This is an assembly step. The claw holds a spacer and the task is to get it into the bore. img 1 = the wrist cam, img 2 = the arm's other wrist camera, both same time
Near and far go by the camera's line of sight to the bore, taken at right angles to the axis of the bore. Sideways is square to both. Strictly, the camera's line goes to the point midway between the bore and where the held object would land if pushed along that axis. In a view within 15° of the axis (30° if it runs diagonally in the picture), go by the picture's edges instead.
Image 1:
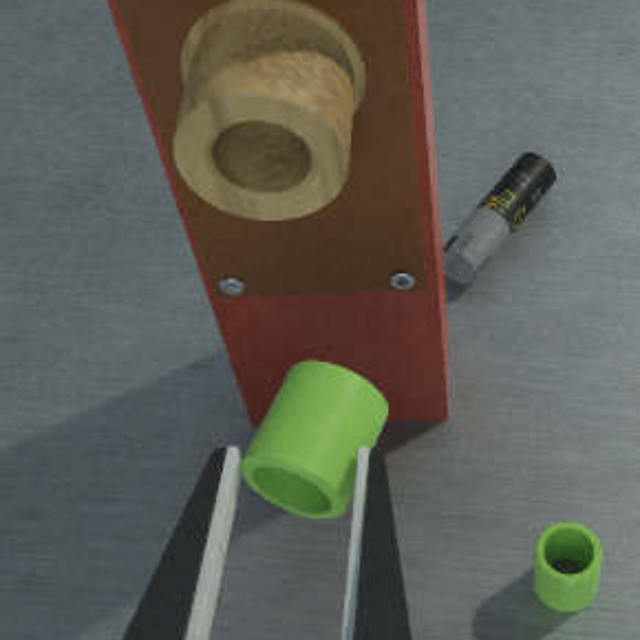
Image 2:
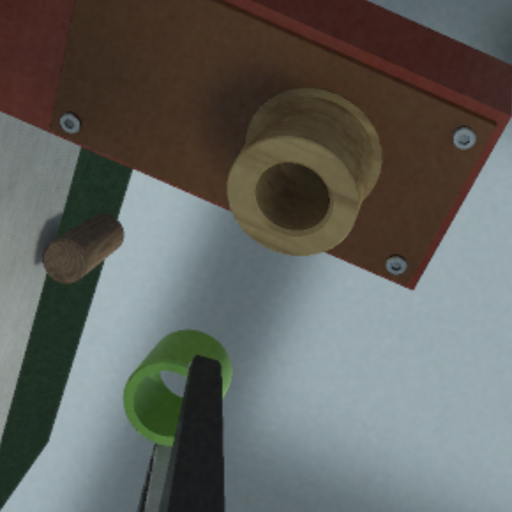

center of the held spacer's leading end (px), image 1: (338, 393)
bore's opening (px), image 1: (261, 162)
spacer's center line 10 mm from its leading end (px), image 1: (311, 449)
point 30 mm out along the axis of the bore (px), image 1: (242, 294)
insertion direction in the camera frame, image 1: [-0.01, -0.78, 0.62]
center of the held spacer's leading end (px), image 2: (190, 369)
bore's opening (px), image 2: (291, 199)
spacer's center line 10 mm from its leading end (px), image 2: (177, 388)
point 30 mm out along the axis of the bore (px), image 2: (257, 271)
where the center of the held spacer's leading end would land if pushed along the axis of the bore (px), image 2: (253, 245)
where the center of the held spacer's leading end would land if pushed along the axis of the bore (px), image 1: (353, 176)

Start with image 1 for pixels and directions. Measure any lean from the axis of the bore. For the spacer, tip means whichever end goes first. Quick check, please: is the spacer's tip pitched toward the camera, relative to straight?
Yes

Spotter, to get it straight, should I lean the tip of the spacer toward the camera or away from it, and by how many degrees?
Away from the camera, 6°

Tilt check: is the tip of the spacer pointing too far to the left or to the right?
right

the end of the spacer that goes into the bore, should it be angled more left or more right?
left

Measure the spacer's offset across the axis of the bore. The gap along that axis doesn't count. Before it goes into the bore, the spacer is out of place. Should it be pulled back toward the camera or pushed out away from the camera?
Pulled back

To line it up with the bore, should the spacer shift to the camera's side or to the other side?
the camera's side

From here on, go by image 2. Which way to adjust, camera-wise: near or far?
Near.

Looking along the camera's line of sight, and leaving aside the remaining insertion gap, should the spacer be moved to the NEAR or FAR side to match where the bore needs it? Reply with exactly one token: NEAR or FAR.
NEAR
